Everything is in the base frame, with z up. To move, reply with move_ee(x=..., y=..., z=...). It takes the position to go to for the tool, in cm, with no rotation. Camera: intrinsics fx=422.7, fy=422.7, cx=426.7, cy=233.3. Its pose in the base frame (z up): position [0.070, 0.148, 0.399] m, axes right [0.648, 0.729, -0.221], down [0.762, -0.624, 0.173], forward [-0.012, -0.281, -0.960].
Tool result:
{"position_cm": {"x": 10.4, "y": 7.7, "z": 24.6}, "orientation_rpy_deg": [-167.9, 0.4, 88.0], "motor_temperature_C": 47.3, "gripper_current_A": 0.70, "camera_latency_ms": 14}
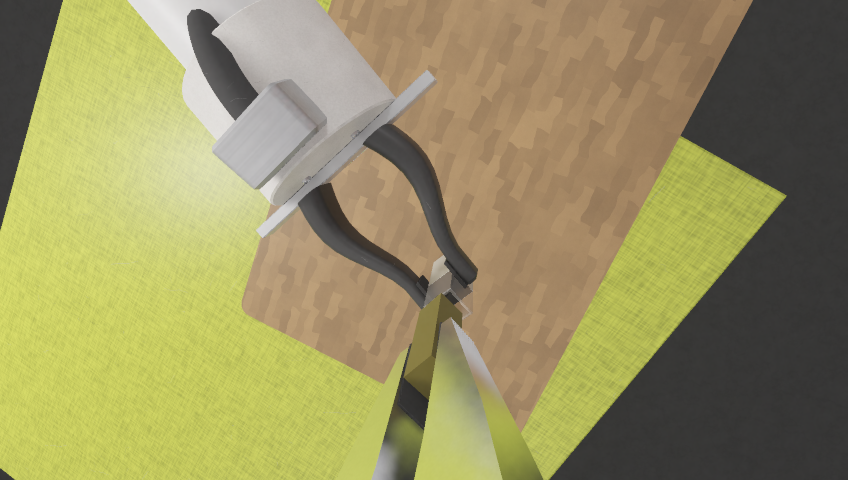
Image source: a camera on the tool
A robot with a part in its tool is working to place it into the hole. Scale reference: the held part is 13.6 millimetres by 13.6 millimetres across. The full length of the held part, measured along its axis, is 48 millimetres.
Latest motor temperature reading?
47.3 C
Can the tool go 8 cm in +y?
move_ee(x=10.4, y=15.7, z=24.6)
